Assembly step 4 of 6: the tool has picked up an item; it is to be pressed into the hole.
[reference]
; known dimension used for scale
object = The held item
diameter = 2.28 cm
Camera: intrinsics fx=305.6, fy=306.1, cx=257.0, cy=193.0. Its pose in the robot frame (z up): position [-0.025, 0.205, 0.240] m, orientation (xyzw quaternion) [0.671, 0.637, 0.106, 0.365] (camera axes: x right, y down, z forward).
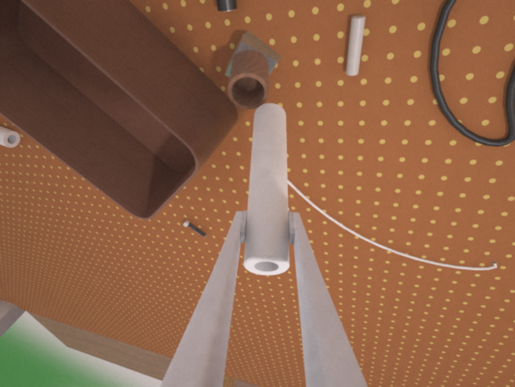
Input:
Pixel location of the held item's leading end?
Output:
[270, 116]
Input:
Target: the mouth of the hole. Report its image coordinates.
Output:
[247, 92]
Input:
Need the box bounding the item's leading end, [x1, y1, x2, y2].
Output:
[254, 103, 285, 128]
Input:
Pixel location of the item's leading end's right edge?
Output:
[285, 117]
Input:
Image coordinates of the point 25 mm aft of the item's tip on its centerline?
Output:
[269, 140]
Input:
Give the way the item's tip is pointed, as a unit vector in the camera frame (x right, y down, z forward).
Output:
[0.04, -0.80, 0.60]
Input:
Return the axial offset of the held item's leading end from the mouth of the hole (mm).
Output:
6.3
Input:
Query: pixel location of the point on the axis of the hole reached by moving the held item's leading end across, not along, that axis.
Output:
[247, 97]
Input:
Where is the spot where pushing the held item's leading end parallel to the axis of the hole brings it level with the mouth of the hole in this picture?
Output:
[270, 111]
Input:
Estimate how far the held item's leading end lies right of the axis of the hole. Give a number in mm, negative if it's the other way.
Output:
16.5
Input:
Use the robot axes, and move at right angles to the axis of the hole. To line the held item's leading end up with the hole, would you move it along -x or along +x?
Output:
-x
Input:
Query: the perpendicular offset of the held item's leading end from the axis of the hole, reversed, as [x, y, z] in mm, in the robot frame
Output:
[-17.3, -11.5, 7.0]
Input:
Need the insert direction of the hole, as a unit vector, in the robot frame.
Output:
[-0.22, -0.25, -0.94]
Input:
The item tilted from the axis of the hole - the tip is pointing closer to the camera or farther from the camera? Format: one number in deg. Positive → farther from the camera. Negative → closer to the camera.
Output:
-2
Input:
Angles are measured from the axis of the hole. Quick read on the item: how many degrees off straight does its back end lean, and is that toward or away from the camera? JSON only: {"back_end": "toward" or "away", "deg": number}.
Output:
{"back_end": "away", "deg": 2}
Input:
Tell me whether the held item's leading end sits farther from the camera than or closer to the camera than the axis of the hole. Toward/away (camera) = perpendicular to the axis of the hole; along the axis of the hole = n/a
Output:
farther
